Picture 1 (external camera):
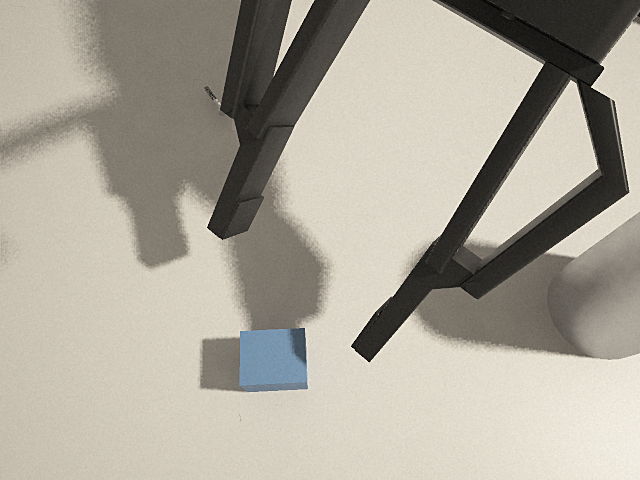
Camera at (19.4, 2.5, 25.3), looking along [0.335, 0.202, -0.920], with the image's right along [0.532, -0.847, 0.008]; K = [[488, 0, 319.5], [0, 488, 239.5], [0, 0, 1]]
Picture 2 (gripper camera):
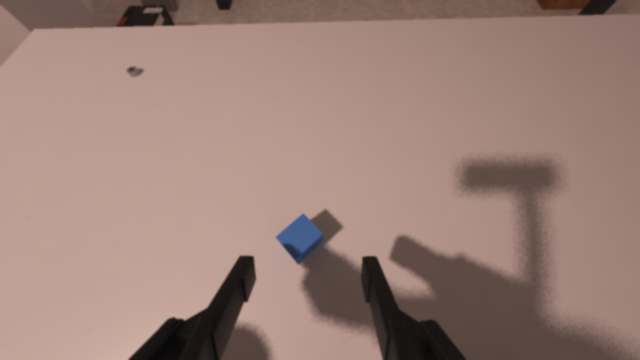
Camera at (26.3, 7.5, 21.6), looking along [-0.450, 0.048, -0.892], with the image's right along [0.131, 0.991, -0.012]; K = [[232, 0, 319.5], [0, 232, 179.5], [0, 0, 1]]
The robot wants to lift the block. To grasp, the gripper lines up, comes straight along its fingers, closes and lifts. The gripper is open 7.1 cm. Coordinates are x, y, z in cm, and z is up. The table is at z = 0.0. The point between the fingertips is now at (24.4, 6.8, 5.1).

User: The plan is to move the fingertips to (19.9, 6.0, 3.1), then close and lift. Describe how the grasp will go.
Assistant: It slips out of the fingers as they lift.

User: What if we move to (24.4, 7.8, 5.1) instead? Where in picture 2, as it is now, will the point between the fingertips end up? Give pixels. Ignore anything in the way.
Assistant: (323, 265)

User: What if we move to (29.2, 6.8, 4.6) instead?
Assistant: (317, 353)

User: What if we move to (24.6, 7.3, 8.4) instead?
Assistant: (314, 264)

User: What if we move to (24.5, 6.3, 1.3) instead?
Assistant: (305, 275)

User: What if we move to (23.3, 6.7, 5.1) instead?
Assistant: (305, 250)

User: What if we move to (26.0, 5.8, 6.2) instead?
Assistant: (293, 297)

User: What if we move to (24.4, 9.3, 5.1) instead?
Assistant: (344, 262)

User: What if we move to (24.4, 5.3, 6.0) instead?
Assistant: (283, 269)
